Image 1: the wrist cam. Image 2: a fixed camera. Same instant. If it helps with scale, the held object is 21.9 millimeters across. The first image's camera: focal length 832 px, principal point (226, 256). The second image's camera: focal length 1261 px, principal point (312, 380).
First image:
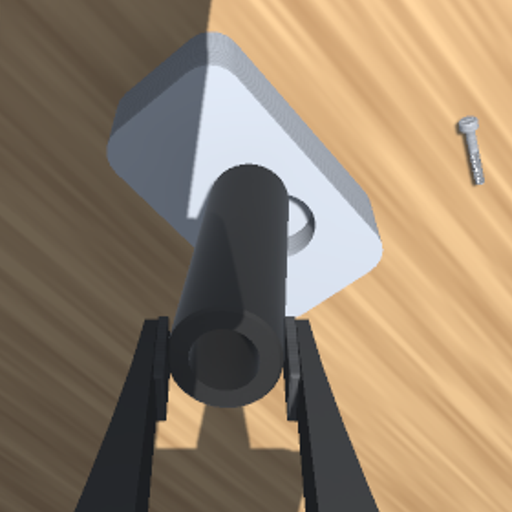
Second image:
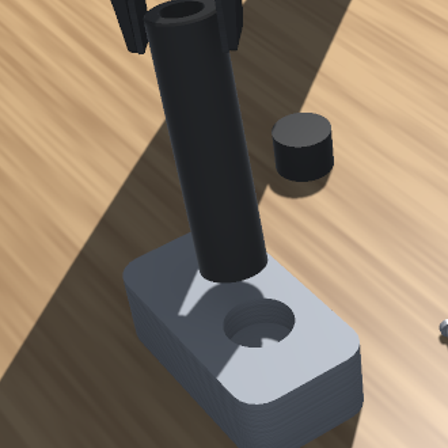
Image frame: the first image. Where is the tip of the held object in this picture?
(249, 202)
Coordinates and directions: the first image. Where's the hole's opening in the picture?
(276, 226)
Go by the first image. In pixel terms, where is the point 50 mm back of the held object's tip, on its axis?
(236, 282)
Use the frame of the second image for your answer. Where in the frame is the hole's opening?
(259, 322)
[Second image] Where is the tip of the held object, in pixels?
(233, 264)
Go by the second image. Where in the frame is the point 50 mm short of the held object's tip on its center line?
(203, 117)
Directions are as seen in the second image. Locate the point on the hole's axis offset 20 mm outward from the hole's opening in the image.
(251, 274)
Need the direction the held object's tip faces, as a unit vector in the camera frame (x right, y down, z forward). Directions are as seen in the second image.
[0.14, 0.81, 0.57]
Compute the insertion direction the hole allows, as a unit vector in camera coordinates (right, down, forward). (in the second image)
[0.08, 0.70, 0.71]
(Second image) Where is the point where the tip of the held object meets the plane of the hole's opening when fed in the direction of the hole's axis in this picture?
(237, 290)
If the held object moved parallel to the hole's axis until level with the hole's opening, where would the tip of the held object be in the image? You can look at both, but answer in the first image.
(248, 182)
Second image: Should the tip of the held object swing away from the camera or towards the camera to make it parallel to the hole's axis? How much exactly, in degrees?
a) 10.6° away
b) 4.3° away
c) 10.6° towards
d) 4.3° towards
a
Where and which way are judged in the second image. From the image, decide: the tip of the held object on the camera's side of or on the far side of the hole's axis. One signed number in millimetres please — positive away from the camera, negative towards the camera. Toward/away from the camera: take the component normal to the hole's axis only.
16.5
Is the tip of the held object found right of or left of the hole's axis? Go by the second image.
left
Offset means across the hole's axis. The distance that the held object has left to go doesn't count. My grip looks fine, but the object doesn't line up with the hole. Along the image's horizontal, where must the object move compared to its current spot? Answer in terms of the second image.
To the right of it.
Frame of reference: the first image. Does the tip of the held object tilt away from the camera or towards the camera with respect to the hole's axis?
away
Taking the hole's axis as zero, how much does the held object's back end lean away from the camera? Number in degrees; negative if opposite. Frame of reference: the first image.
-10.2
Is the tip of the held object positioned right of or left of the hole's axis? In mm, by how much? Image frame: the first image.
left, 7.4 mm
